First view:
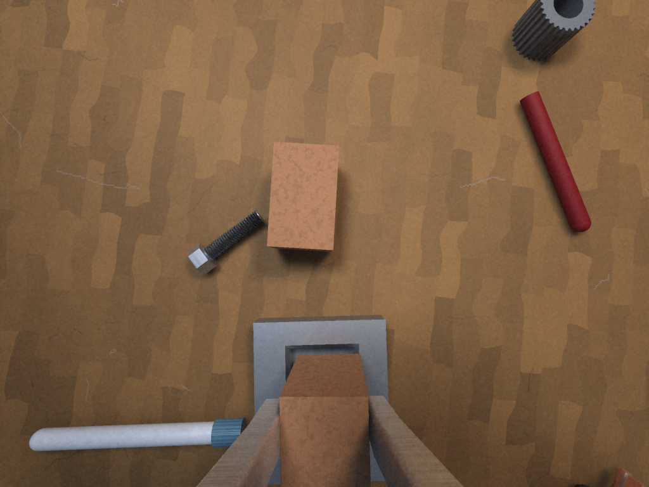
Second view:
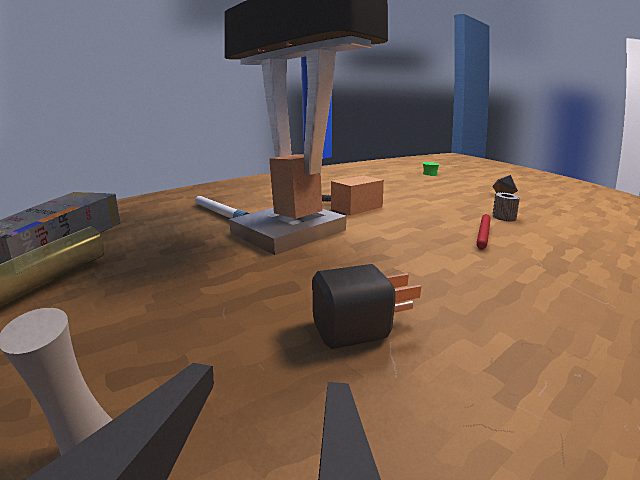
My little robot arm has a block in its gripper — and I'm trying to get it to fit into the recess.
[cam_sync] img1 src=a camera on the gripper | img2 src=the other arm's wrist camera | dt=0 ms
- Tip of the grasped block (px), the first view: [329, 385]
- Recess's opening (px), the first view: [322, 382]
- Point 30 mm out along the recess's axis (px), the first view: [323, 412]
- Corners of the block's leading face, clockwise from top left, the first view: [298, 354], [360, 353], [361, 417], [299, 417]
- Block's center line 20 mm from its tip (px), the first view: [327, 405]
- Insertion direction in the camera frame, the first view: [-0.01, 0.05, 1.00]
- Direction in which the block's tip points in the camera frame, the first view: [0.05, 0.04, 1.00]
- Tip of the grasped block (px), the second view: [298, 212]
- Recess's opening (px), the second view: [296, 215]
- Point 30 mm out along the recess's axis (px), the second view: [295, 180]
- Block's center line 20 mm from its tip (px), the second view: [296, 188]
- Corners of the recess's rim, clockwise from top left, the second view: [270, 215], [298, 207], [322, 215], [293, 223]
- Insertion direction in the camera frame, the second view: [0.01, 0.93, 0.36]
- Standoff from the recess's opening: 3 mm
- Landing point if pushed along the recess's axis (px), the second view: [298, 216]
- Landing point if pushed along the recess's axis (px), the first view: [329, 382]
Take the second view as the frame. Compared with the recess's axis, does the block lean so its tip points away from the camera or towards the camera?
Towards
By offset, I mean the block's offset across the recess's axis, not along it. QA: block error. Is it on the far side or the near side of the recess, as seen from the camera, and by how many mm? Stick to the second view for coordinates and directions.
Near side, 3 mm
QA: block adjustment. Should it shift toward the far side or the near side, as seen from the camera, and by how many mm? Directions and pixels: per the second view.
Far side, 3 mm
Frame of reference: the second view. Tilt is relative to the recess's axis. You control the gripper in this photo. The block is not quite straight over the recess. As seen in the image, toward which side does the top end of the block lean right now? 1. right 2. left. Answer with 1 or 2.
2
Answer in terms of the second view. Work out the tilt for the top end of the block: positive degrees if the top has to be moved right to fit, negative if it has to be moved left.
+3°
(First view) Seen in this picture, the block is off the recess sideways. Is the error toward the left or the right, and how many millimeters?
Toward the right, 3 mm
